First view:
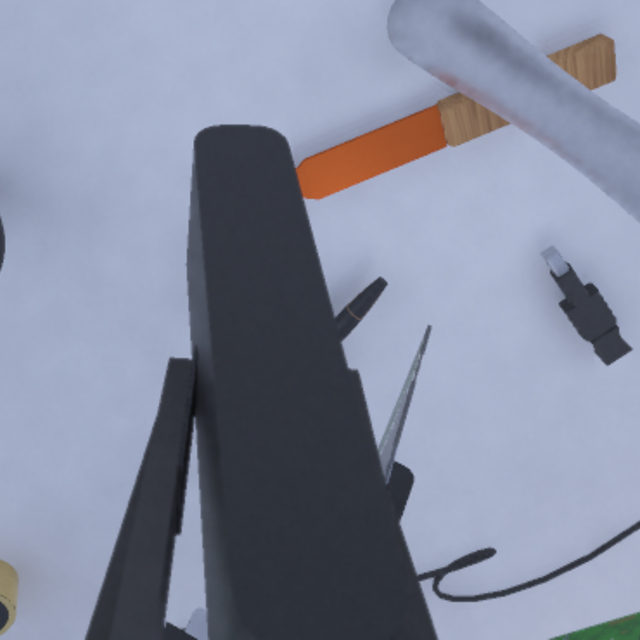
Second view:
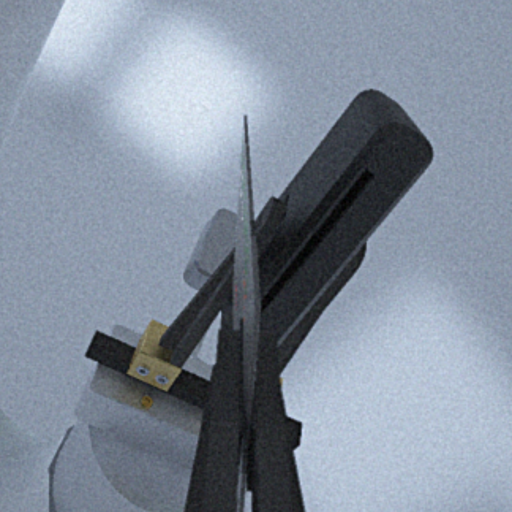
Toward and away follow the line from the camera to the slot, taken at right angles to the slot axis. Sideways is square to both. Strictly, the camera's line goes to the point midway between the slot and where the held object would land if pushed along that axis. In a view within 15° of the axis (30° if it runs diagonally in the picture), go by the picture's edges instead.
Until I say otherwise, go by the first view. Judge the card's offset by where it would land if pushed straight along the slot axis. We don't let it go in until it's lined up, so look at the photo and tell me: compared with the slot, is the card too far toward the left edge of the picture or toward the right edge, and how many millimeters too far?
Toward the right edge, 22 mm
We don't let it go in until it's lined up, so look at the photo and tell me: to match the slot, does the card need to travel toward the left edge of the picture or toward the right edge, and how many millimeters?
Toward the left edge, 22 mm
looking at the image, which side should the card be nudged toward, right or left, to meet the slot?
left
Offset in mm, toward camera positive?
-11 mm
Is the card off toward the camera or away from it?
away
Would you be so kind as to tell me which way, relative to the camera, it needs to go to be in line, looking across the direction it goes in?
Toward the camera
